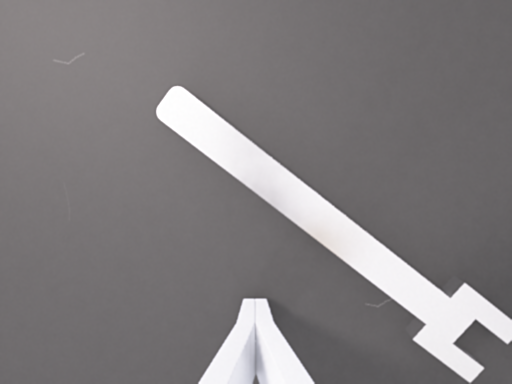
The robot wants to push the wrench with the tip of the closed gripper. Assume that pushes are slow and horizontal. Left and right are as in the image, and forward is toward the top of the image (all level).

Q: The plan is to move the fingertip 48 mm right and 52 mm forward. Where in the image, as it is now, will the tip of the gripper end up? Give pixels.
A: (377, 199)

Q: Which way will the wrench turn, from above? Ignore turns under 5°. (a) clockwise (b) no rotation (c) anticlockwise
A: a
